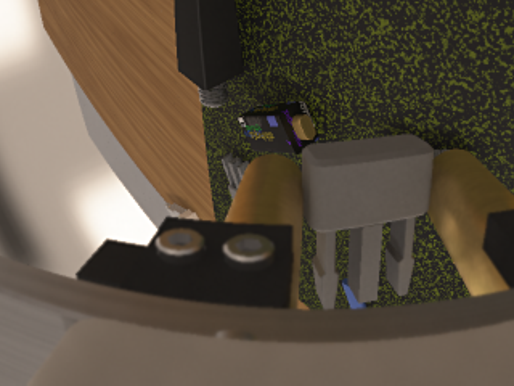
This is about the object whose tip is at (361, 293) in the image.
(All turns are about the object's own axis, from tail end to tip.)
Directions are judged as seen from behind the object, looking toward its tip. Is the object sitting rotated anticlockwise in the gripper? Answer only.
yes

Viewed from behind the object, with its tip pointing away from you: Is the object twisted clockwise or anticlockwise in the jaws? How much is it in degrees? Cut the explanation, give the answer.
14° anticlockwise

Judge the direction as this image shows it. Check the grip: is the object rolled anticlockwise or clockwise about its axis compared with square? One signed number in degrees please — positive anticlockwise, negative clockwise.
14

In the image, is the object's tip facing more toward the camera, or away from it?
away
